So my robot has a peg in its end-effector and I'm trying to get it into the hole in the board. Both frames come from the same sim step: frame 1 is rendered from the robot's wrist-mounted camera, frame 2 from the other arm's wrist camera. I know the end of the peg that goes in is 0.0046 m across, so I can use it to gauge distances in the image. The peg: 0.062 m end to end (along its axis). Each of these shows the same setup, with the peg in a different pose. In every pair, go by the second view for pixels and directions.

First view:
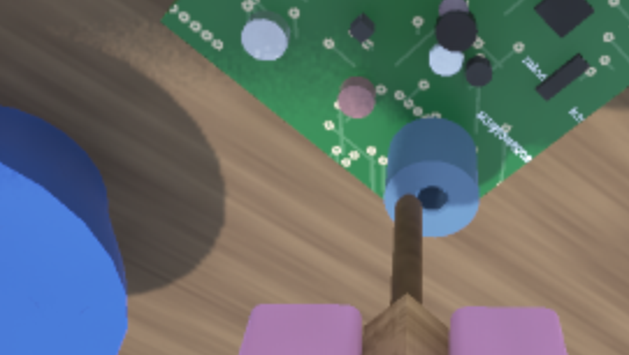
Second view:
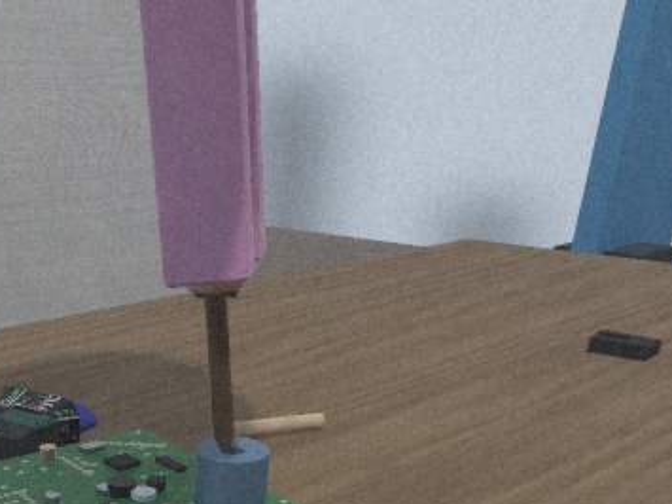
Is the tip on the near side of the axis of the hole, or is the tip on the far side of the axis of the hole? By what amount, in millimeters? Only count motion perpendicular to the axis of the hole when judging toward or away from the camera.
near side, 3.9 mm
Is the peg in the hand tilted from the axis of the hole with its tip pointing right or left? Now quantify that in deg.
right, 6 deg
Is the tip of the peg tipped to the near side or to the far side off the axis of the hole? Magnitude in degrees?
near side, 2 deg

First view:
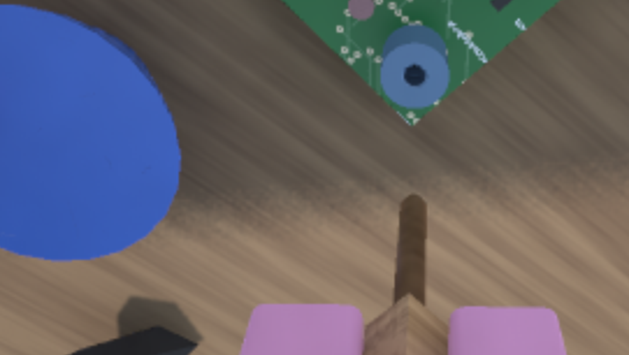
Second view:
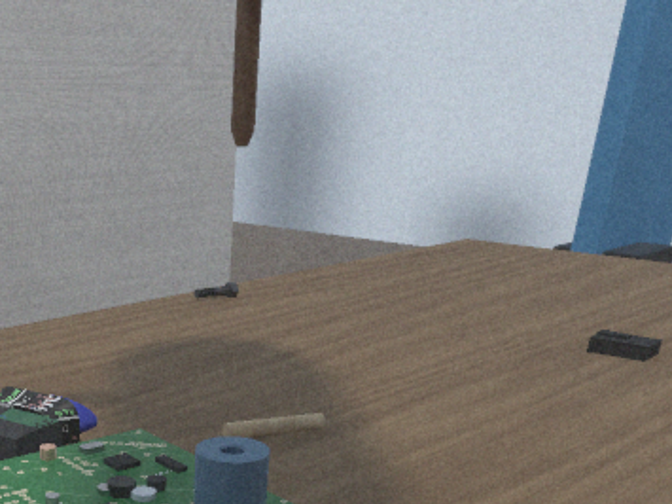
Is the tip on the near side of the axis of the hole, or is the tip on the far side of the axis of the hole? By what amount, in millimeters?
far side, 0.1 mm
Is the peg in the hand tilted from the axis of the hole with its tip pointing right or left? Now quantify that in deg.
0 deg
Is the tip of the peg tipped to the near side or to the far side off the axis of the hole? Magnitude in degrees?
far side, 1 deg

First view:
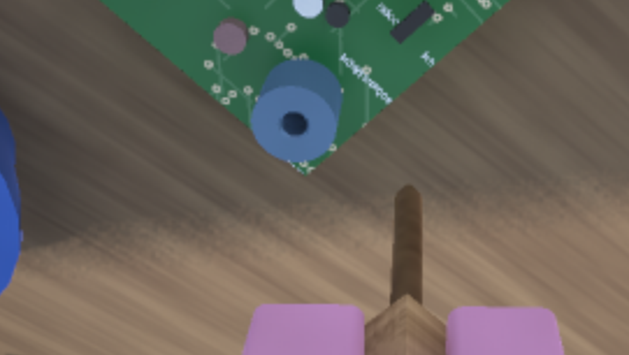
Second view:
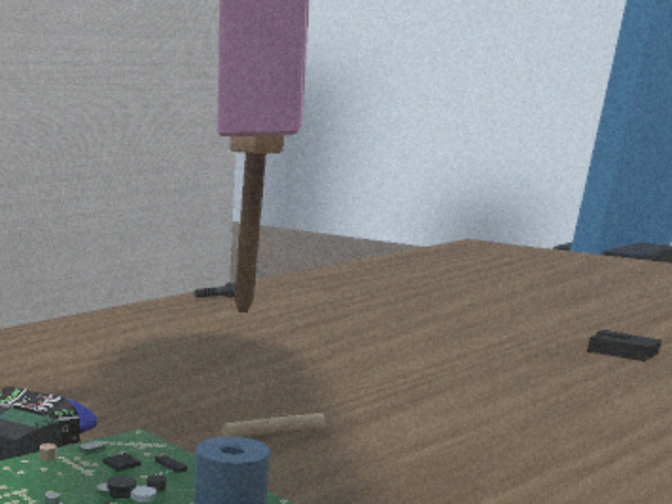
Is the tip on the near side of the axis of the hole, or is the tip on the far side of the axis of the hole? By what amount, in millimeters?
far side, 23.1 mm
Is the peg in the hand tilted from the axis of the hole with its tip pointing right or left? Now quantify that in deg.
left, 1 deg
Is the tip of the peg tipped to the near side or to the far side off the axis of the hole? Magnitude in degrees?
0 deg
